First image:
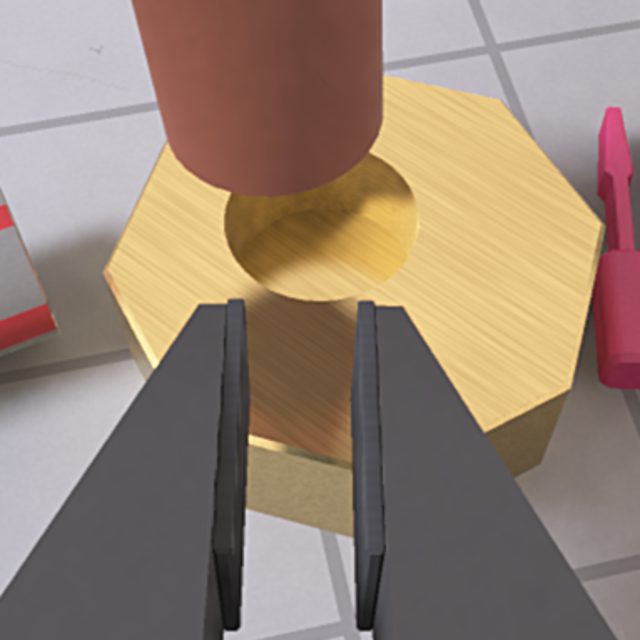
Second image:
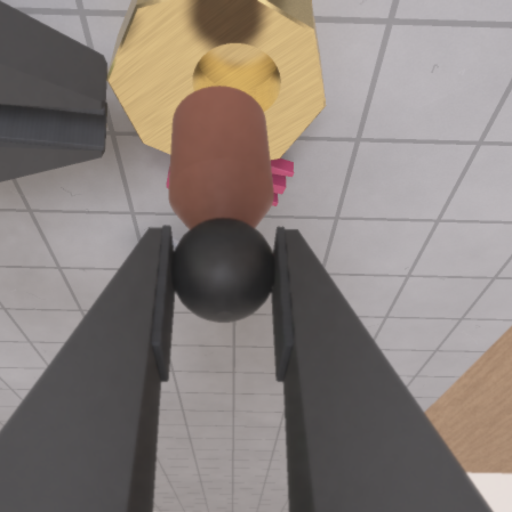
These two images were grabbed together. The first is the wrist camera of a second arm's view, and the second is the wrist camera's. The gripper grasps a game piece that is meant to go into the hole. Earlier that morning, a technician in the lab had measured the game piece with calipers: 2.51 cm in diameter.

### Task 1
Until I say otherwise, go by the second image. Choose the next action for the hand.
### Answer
Tilt the game piece's tail end 3 degrees left, pivoting on its leading end. Shift the game piece 4 mm right and 6 mm farther from the camera. Then slide it straight in.
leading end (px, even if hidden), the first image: [274, 116]
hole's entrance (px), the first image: [321, 218]
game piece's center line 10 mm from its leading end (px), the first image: [265, 46]
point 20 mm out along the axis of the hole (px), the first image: [318, 117]
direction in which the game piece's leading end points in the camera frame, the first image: [0.04, 0.51, 0.86]
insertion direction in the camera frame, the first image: [0.00, 0.46, 0.89]
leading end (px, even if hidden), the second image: [219, 125]
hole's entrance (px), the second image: [236, 84]
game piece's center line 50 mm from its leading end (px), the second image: [223, 279]
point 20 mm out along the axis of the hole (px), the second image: [235, 128]
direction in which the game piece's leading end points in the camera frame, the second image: [-0.05, -0.82, 0.57]
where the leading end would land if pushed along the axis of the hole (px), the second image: [223, 66]
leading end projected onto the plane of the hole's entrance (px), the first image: [285, 249]
